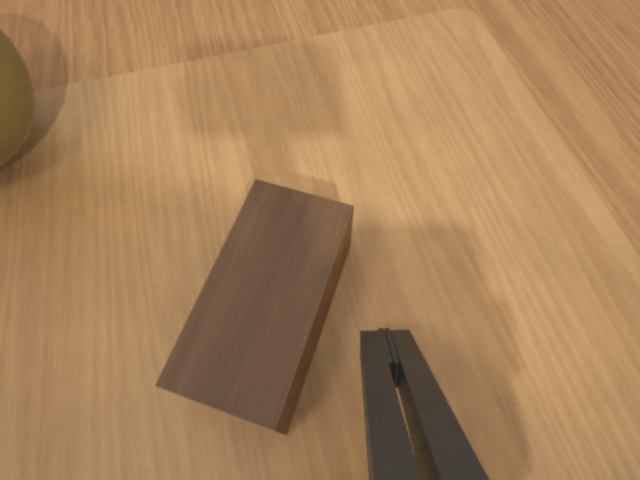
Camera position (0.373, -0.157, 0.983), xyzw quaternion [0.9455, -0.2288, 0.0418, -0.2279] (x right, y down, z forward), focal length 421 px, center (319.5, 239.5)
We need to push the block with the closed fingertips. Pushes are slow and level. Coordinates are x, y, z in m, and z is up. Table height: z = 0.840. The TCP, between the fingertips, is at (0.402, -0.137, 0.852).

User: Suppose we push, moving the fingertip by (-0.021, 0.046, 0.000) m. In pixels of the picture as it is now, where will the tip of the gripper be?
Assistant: (264, 250)

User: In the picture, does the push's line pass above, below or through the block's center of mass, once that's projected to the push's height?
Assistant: Above it

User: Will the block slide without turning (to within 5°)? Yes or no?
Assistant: No

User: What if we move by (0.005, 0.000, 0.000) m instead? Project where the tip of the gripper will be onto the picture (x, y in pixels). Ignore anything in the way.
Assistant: (397, 332)

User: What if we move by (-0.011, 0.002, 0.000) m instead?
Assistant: (350, 350)
